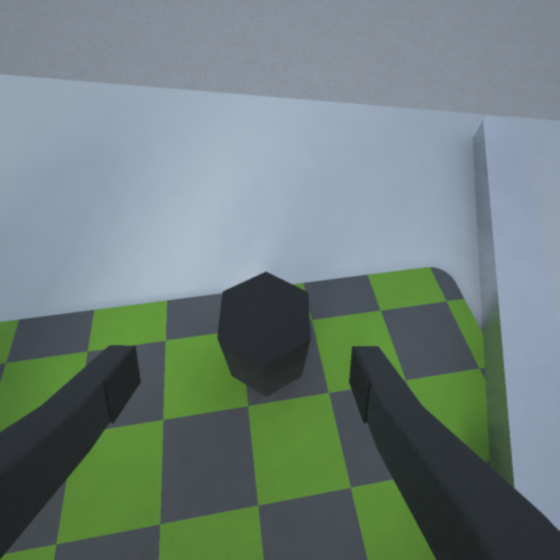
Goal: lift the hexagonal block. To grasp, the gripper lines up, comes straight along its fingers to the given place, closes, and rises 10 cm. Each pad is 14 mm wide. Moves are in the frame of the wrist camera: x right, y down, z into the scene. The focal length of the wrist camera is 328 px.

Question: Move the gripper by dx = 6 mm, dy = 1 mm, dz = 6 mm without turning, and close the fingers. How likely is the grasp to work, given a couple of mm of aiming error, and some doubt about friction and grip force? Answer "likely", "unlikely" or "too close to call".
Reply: too close to call
